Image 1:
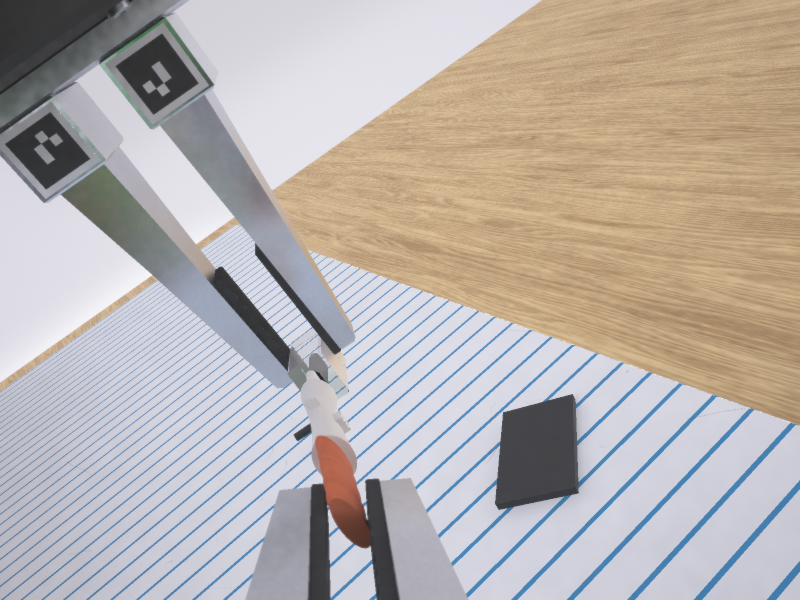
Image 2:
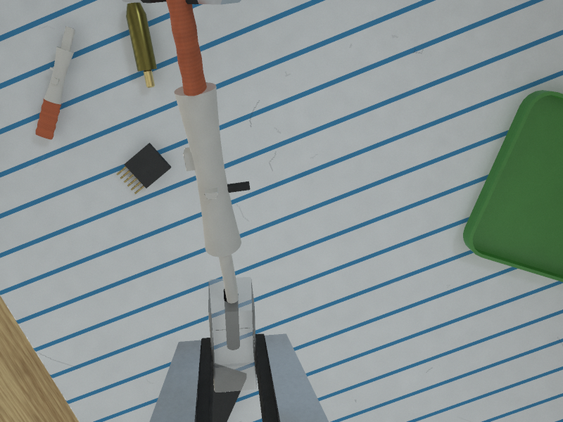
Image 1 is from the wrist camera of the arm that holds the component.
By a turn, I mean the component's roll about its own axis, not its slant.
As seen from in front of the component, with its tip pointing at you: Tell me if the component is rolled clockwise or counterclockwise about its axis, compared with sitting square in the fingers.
clockwise
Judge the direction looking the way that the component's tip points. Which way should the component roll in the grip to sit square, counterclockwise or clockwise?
clockwise
